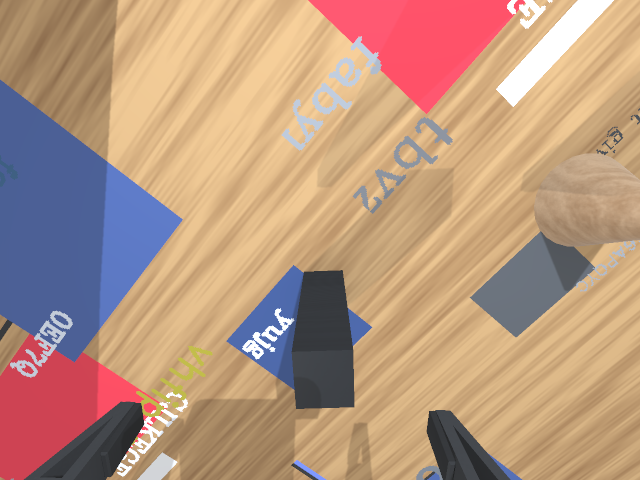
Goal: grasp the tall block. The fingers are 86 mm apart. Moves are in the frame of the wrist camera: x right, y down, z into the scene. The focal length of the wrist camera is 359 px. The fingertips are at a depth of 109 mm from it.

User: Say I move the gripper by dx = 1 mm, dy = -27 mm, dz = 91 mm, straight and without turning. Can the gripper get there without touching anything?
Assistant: No

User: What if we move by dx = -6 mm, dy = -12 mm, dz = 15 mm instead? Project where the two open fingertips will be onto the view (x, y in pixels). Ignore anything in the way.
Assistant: (148, 359) and (398, 365)

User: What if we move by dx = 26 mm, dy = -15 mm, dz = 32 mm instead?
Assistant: (250, 334) and (469, 340)

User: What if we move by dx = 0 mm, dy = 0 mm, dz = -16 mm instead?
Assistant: (114, 441) and (445, 450)

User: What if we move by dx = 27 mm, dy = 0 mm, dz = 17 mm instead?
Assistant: (245, 389) and (490, 396)

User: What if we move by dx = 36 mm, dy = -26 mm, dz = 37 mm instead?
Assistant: (276, 305) and (488, 311)

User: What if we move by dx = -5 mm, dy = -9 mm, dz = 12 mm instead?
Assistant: (147, 367) and (402, 374)
